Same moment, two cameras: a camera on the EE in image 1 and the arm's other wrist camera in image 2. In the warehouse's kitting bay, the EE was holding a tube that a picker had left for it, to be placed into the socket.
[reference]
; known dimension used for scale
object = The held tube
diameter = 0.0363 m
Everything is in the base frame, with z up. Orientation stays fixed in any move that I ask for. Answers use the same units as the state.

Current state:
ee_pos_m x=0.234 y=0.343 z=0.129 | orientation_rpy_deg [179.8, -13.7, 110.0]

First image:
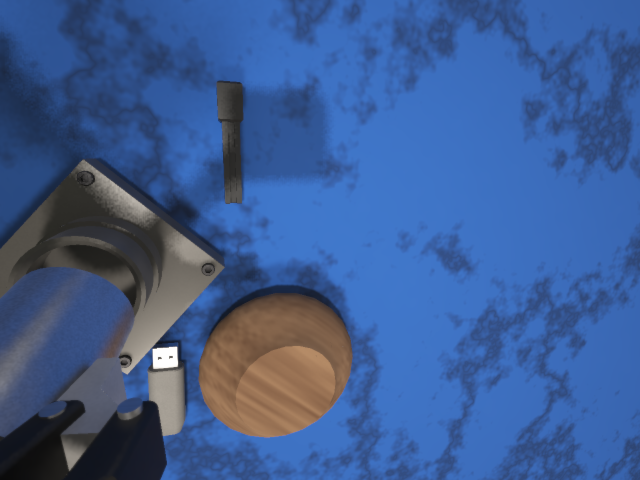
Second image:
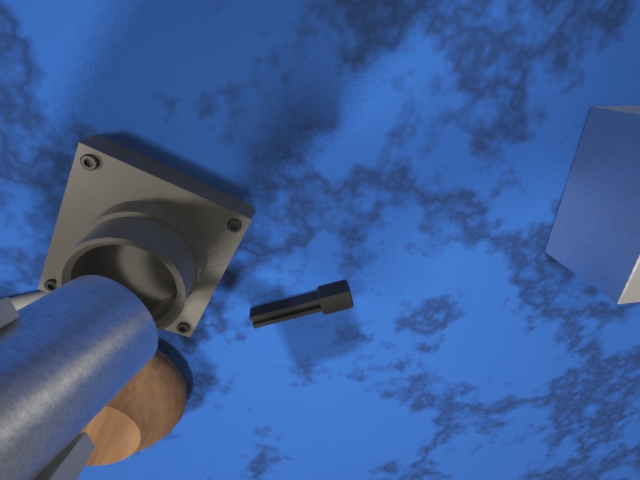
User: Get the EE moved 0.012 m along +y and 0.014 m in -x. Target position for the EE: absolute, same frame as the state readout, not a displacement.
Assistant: x=0.220 y=0.355 z=0.129
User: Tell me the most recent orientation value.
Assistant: [179.8, -13.7, 110.0]
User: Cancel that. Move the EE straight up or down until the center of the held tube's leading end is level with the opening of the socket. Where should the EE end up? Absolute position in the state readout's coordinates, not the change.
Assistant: x=0.234 y=0.343 z=0.115
